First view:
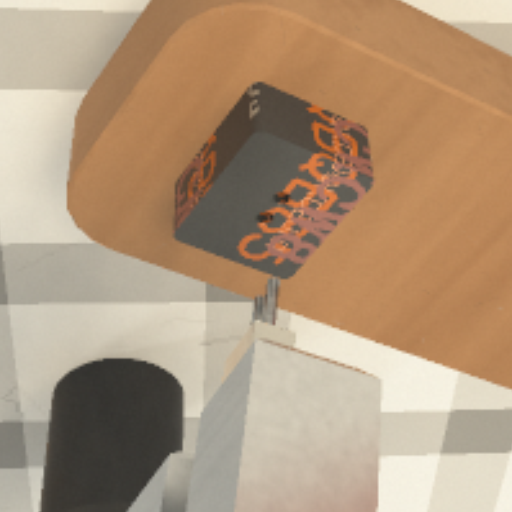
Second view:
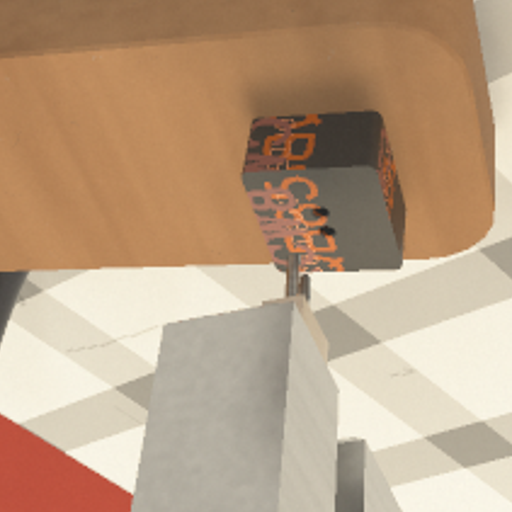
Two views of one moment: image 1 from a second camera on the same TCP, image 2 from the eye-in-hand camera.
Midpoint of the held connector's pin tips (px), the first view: (267, 290)
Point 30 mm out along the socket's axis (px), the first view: (283, 432)
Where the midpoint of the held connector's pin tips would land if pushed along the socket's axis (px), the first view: (264, 231)
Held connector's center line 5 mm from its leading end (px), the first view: (262, 327)
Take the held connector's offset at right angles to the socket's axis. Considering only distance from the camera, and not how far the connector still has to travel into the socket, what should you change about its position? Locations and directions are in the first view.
Move it closer to the camera
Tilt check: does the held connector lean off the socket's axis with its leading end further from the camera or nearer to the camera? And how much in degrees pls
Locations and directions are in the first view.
2.1° nearer
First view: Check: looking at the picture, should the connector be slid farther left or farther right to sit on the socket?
Farther right
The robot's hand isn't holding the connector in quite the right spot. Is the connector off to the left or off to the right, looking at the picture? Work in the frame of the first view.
It's off to the left.
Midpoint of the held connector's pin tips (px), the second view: (299, 267)
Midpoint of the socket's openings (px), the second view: (323, 222)
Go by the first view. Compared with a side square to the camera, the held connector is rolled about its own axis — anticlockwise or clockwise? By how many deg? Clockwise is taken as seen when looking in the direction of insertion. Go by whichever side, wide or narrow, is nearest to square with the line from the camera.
19.5° clockwise
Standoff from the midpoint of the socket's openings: 9 mm
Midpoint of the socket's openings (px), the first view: (273, 209)
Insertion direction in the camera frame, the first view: [-0.13, -0.66, 0.74]
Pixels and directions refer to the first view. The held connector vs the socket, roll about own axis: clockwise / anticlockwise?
Anticlockwise
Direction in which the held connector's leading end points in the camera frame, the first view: [-0.01, -0.68, 0.73]
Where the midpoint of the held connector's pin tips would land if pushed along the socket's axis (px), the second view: (308, 203)
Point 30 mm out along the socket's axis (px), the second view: (292, 463)
